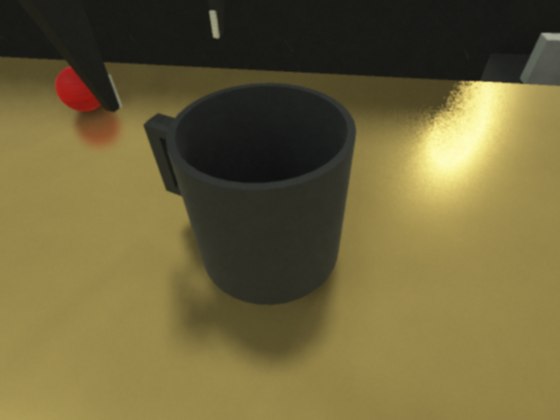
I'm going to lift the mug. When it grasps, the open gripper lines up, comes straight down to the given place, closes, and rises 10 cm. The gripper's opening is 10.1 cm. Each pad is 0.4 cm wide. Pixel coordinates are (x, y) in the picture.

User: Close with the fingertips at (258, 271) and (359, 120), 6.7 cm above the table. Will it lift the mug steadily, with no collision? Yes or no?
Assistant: No
